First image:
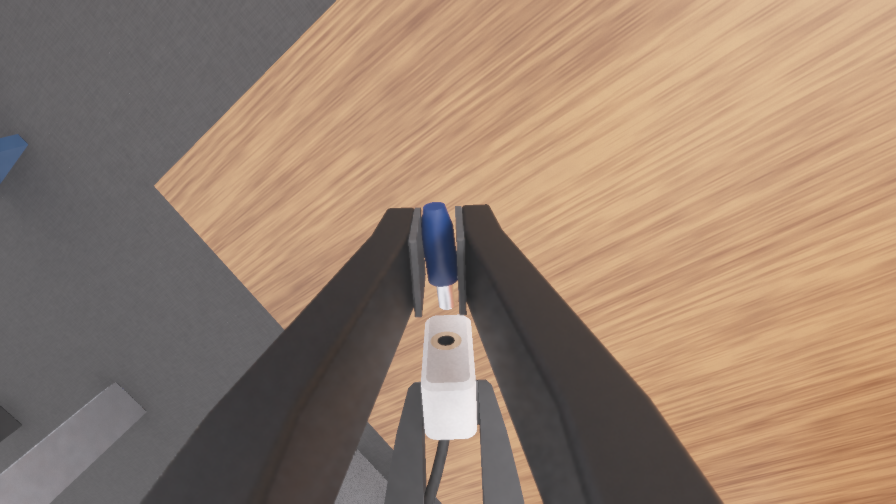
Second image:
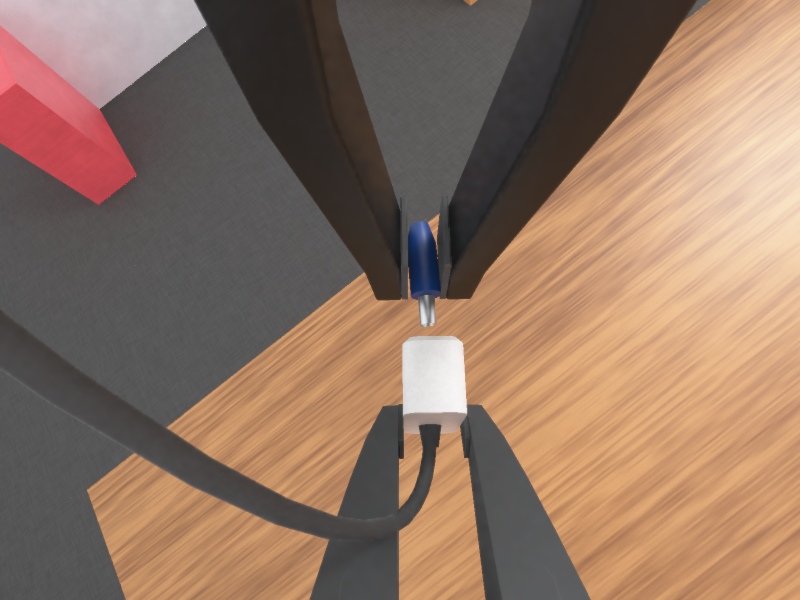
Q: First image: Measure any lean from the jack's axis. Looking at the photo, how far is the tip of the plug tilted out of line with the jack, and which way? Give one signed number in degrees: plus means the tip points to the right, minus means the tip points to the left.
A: 3.9°

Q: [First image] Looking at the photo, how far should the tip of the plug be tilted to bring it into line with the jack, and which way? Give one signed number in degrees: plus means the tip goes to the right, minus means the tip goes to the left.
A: -3.9°

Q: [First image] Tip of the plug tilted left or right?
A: Right

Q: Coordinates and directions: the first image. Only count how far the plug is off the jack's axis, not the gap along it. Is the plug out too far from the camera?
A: Yes

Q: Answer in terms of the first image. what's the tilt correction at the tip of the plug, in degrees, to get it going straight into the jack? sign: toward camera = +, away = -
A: +3.2°

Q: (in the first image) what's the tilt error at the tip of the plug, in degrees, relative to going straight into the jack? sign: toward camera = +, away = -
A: -3.2°

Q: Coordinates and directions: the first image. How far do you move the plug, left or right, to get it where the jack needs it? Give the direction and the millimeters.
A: 1 mm left
